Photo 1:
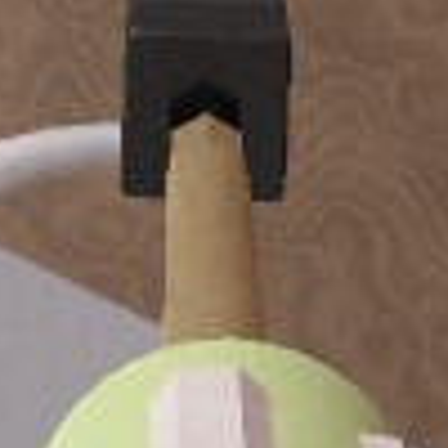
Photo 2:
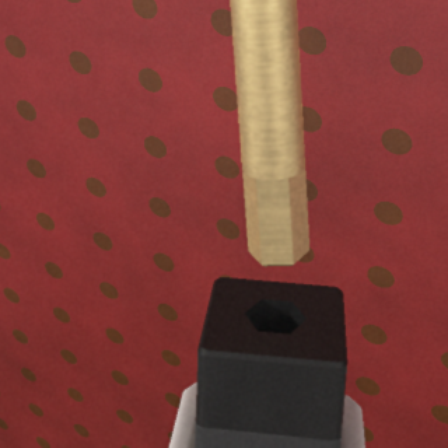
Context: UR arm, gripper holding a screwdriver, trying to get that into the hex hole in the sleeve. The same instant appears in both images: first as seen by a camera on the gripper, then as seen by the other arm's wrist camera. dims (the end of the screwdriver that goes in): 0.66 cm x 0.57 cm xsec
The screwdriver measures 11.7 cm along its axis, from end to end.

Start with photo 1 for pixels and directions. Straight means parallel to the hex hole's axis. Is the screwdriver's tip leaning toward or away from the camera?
It's leaning away from the camera.
